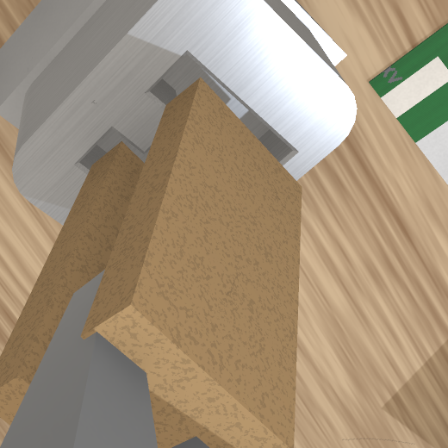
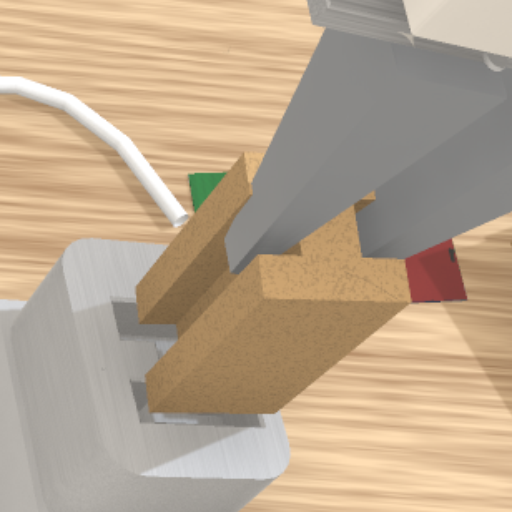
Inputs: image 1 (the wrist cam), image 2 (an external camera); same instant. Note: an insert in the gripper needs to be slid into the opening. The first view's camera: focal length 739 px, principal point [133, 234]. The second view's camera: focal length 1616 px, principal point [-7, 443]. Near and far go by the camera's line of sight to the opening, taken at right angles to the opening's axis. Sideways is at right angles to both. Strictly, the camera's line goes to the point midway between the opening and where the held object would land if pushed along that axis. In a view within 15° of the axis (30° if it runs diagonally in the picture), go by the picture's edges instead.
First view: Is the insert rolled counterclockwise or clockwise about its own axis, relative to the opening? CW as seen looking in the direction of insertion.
clockwise

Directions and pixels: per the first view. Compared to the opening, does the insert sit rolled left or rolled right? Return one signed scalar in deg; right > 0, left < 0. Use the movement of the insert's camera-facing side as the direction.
2.3

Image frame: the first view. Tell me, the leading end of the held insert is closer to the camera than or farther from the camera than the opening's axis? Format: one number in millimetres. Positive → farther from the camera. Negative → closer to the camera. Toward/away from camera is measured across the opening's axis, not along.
2

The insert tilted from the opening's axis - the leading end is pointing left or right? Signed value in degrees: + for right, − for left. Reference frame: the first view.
13.8

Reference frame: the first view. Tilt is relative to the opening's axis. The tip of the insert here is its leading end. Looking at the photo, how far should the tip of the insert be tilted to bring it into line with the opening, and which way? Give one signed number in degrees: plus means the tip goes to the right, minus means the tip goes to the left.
-13.8°
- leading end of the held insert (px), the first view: [194, 175]
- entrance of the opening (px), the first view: [186, 158]
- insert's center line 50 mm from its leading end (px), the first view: [161, 305]
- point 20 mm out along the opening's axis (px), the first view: [195, 200]
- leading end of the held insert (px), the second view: [204, 350]
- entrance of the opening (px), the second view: [187, 362]
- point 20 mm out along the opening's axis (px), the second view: [222, 324]
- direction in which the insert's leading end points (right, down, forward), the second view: [-0.24, 0.31, 0.92]
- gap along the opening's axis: 7 mm
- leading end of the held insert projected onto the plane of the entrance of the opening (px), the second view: [193, 362]
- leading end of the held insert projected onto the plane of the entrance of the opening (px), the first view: [191, 162]
